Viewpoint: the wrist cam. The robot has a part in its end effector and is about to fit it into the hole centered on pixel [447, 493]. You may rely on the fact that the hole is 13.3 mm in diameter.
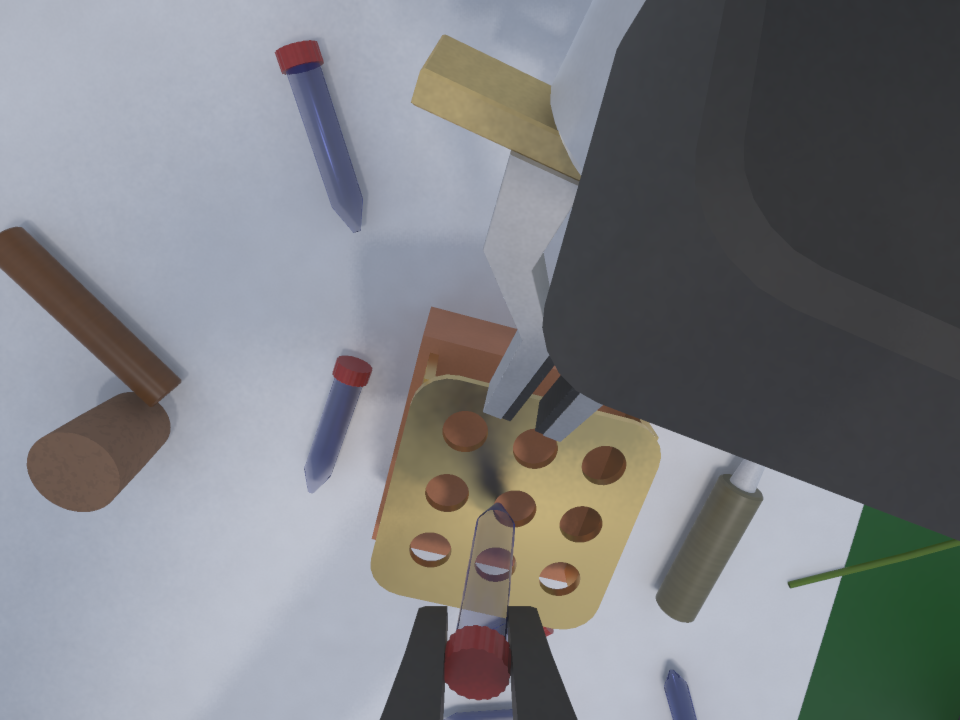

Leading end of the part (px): (498, 506)
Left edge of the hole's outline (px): (425, 493)
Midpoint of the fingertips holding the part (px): (477, 614)
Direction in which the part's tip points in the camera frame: [0.11, -0.34, 0.93]
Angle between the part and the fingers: 6.6 degrees
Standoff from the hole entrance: 2.1 mm
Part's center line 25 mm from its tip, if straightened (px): (501, 561)
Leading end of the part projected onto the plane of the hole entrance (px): (497, 502)
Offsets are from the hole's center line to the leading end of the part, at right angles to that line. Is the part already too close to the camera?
No
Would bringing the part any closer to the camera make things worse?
No
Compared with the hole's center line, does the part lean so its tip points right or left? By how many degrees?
6.6 degrees right
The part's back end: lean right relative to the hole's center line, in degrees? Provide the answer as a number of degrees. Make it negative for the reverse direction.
-6.6
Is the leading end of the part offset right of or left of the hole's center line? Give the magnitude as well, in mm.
15.4 mm right
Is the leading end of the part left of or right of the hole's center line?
Right
